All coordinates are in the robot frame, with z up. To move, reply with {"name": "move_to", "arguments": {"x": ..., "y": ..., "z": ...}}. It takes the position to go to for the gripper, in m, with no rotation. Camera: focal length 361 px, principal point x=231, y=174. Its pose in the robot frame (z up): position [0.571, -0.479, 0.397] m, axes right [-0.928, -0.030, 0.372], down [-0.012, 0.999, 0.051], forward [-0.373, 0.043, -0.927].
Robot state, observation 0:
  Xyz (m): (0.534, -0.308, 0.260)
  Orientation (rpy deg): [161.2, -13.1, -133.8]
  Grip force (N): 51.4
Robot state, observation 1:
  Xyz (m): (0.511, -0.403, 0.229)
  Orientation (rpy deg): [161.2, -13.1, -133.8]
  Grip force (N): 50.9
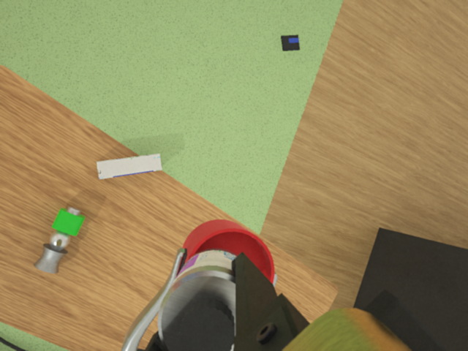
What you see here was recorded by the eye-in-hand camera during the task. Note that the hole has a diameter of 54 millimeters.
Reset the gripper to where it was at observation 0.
{"name": "move_to", "arguments": {"x": 0.534, "y": -0.308, "z": 0.260}}
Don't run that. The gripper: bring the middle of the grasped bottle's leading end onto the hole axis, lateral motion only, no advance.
{"name": "move_to", "arguments": {"x": 0.501, "y": -0.409, "z": 0.231}}
